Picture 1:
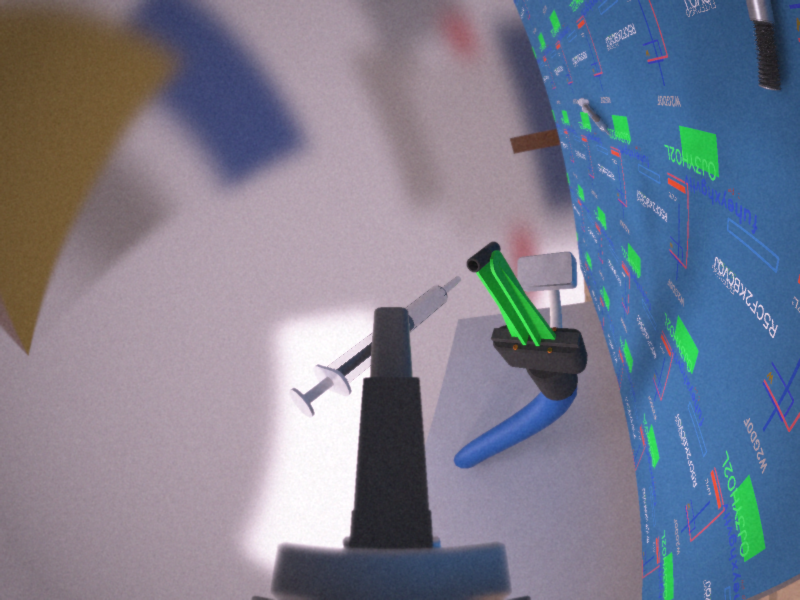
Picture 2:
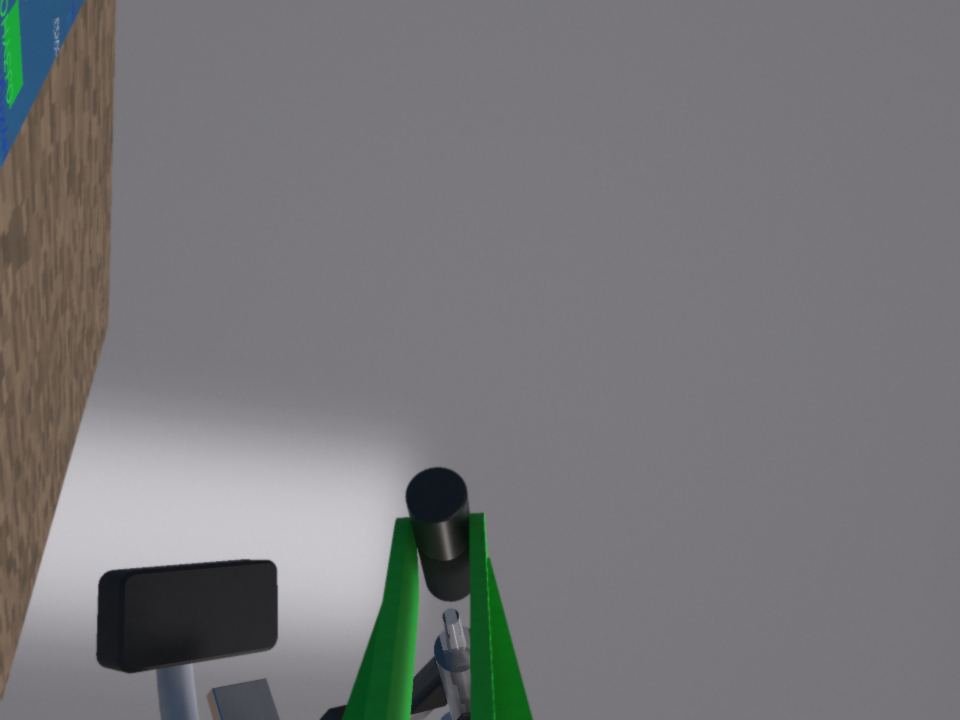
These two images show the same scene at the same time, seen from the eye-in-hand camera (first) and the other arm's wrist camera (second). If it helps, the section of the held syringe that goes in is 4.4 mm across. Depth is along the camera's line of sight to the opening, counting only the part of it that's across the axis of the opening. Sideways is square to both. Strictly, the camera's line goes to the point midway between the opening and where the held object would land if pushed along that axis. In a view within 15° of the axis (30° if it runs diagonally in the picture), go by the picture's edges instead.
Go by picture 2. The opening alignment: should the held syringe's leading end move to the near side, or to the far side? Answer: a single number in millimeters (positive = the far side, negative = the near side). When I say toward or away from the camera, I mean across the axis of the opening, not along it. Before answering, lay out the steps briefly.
Picture 2: tip at [450, 616], opening at [451, 577]
Picture 1: tip at [458, 278], opening at [472, 265]
Let g be the gap along the axis, d the offset away from picture 2's camera, and s the offset to the right in picture 2
s ≈ -1.5 mm
In picture 2 it looks 7.7 mm out along the axis: 0.38 g - 0.92 d - 0.01 s = 7.7
In picture 1 it looks 11.0 mm out along the axis: 0.58 g - 0.51 d + 0.63 s = 11.0
Solving: g = 20.8 mm, d = 0.2 mm
So: -0.2
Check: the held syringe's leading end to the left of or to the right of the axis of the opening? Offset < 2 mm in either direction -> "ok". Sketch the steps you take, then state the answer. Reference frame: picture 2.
Tip at [450, 616], opening at [451, 577]
Gap along the axis ≈ 20.9 mm
Pushed straight in, it lands at [442, 576]
Its miss has a component of 8.3 px left
Scale that way ≈ 5.38 px/mm
Offset = 8.3 / 5.38 = 1.5 mm
So: ok
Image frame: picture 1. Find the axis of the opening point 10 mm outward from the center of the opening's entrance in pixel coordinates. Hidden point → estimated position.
[465, 271]
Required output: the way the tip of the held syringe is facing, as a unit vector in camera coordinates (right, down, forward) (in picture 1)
[0.64, -0.45, 0.63]
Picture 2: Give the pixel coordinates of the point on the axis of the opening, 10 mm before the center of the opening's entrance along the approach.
[454, 597]
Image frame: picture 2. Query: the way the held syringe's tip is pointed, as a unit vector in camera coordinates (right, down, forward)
[-0.04, -0.59, -0.80]
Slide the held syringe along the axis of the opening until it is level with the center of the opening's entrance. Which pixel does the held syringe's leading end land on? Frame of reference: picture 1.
[475, 265]
